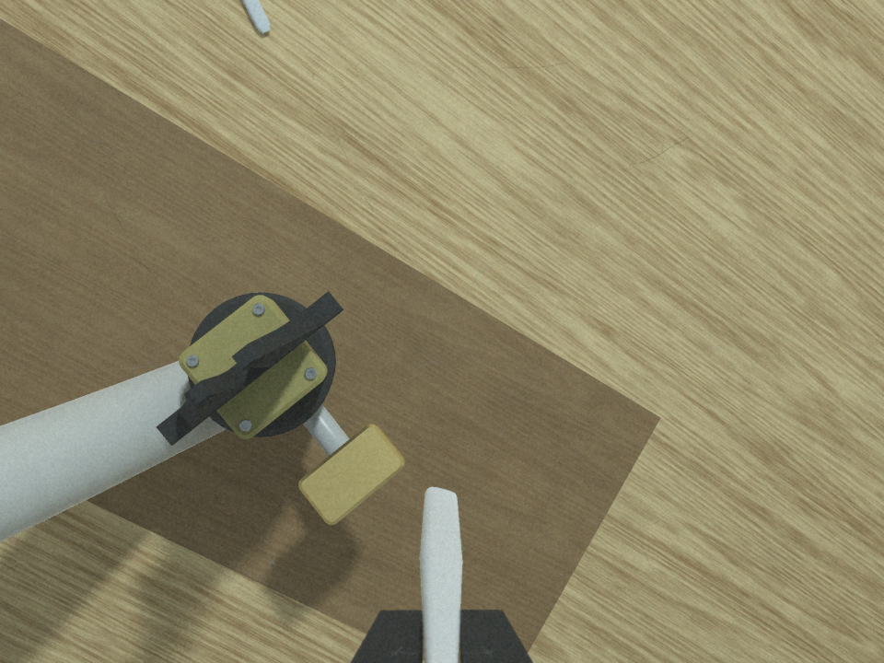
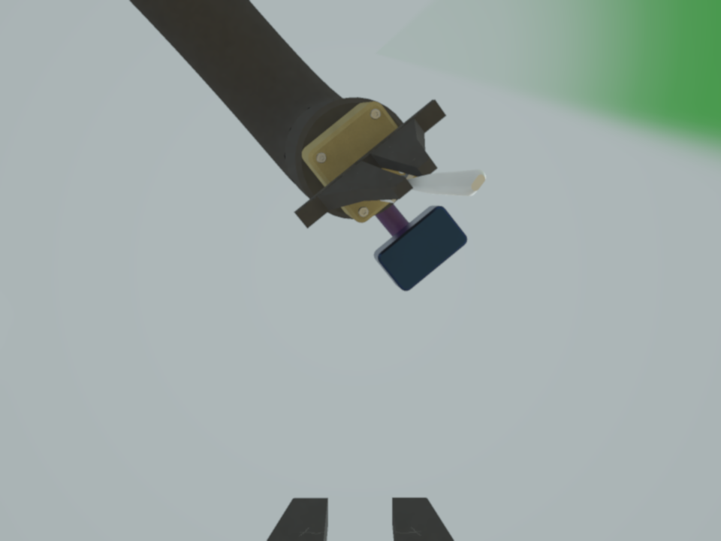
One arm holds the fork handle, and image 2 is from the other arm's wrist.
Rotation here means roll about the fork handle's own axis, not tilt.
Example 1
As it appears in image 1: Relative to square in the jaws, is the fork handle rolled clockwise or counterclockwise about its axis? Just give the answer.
clockwise
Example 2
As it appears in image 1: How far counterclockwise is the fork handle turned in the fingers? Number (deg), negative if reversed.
-15
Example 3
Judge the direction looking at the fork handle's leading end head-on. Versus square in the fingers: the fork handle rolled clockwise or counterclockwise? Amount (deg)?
15° counterclockwise
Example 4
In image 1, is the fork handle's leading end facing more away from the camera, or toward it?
away
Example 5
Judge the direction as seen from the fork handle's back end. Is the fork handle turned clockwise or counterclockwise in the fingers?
clockwise
